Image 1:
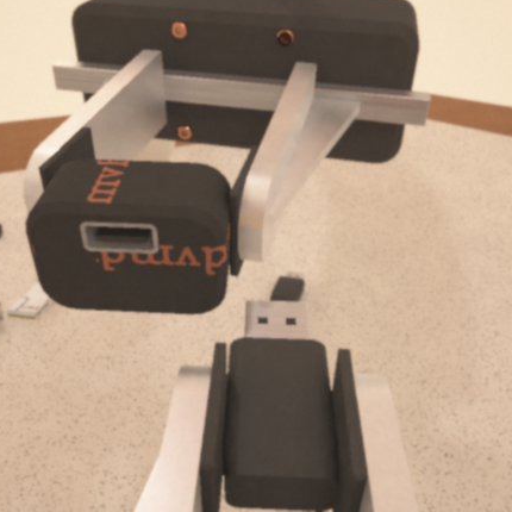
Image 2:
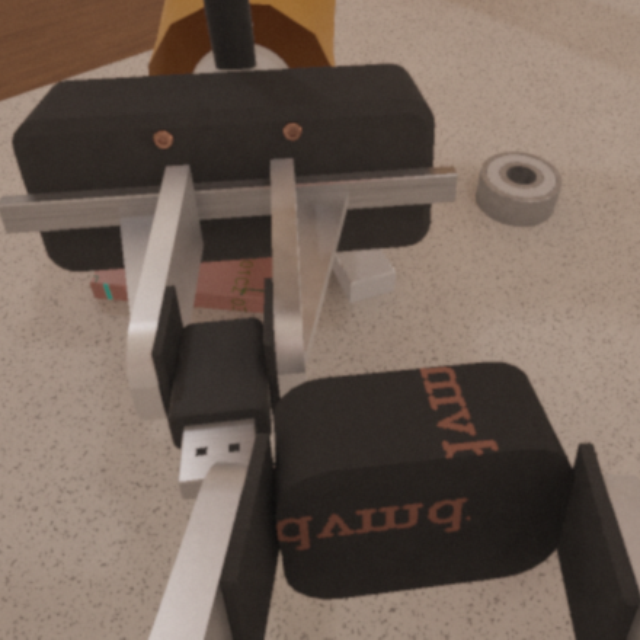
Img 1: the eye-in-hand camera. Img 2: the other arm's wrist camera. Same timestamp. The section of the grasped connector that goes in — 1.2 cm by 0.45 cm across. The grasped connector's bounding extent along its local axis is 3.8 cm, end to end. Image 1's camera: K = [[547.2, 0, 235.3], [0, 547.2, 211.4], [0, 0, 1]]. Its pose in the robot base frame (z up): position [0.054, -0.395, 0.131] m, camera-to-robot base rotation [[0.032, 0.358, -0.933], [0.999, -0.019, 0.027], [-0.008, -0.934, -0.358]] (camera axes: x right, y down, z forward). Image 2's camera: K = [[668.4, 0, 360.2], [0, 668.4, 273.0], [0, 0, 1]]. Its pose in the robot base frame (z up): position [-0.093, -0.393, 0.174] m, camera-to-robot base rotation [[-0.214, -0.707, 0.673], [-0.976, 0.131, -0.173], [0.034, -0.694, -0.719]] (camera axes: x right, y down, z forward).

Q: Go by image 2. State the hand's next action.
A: Shift the grasped connector 29.7 mm right and 16.0 mm closer to the camera. Then guide it straight in.

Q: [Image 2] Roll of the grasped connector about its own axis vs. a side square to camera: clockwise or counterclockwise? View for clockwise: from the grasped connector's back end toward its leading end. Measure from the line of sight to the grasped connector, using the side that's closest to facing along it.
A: clockwise

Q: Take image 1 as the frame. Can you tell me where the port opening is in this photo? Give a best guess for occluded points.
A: (119, 237)

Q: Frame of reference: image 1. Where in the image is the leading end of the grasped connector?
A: (275, 308)

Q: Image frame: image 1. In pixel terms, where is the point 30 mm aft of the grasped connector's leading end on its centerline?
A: (279, 444)

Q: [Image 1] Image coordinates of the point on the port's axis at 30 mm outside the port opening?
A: (69, 364)

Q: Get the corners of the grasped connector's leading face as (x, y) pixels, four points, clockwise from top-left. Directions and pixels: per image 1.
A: (245, 299), (306, 301), (305, 318), (245, 316)

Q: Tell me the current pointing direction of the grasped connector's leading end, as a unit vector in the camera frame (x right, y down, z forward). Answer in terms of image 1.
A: [0.04, -0.55, 0.83]

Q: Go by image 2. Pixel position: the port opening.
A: (406, 395)

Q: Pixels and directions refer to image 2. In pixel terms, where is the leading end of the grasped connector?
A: (218, 487)

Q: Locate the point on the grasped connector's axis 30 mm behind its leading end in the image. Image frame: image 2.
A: (223, 361)

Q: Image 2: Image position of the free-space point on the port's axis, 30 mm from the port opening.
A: (377, 282)

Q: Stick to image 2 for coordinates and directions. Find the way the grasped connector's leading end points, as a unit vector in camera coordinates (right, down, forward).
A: [0.14, 0.55, -0.82]

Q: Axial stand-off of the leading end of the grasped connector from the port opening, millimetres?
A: 0.3 mm

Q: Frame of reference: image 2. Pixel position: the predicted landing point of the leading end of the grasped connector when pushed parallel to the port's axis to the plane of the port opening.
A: (218, 488)

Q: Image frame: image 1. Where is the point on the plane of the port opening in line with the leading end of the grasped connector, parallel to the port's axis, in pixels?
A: (275, 307)

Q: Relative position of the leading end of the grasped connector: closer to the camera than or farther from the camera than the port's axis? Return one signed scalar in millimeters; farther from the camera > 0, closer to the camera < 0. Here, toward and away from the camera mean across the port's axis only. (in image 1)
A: 10.8
